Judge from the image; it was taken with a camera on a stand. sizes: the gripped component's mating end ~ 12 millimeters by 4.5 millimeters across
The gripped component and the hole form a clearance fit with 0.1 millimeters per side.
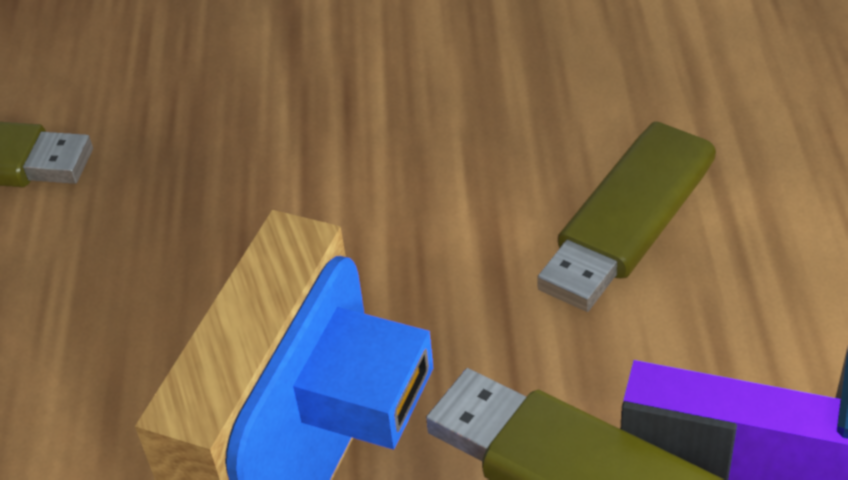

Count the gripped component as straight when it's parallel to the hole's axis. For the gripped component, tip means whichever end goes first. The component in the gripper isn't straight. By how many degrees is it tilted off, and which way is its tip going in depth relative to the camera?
8°, tip away from the camera
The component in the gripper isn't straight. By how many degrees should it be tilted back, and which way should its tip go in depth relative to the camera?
8°, tip toward the camera
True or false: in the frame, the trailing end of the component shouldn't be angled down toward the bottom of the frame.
True
